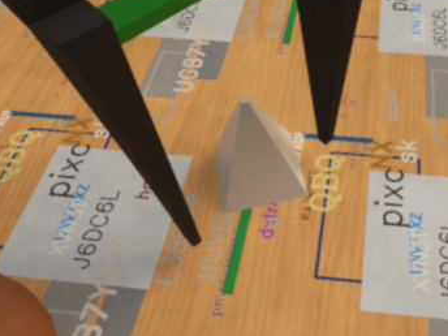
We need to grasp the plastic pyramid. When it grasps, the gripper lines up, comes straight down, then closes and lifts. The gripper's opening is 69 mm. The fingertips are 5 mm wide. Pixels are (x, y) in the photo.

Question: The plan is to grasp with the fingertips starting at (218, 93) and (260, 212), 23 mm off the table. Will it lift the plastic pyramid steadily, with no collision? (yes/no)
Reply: yes
